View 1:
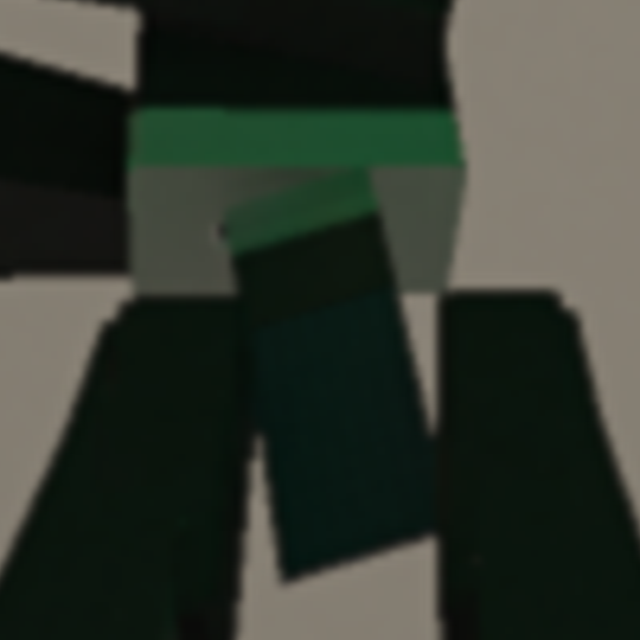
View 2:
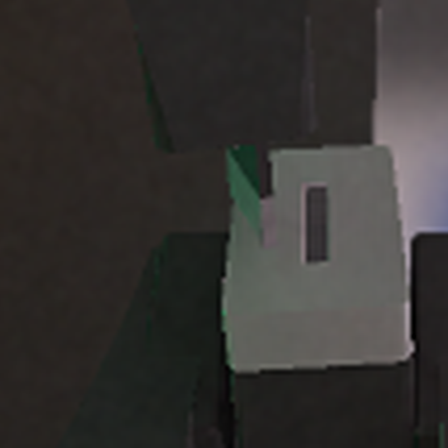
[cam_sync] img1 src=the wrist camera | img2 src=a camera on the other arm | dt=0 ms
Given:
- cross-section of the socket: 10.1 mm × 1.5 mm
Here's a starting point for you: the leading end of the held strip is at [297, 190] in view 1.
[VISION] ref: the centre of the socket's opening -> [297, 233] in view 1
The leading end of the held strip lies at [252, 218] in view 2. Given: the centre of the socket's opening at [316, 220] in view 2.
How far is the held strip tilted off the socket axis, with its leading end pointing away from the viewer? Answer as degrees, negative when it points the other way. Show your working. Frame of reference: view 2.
Leading end at [252, 218]
10 mm back along its center line: [242, 95]
If it were straight, that would be at [241, 101]
The difference has a component of 6.5 px away from the viewer
At about 6.5 px/mm, that's 6.5 / 6.5 = 1.0 mm
Its tail end leans asin(1.0 / 10) = 6° that way, so its leading end points toward the viewer
Answer: -6
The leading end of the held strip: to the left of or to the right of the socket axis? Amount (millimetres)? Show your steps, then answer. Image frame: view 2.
Leading end at [252, 218], socket at [316, 220]
Gap along the axis ≈ 0.6 mm
Pushed straight in, it lands at [253, 225]
Its miss has a component of 62.9 px to the left
Scale that way ≈ 13.37 px/mm
Offset = 62.9 / 13.37 = 4.7 mm
Answer: 4.7 mm left
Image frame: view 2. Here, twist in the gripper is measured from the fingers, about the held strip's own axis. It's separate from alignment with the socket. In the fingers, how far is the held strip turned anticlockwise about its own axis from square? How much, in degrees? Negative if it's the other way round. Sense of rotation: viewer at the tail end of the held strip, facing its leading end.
12
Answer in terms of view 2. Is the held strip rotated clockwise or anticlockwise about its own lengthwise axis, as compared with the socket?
anticlockwise
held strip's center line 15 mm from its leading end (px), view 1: [334, 379]
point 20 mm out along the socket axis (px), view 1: [310, 495]
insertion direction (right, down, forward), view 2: [0.02, 0.88, 0.48]
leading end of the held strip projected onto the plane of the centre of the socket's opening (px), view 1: [297, 183]
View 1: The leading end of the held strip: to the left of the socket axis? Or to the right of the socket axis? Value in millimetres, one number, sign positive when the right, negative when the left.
0.2
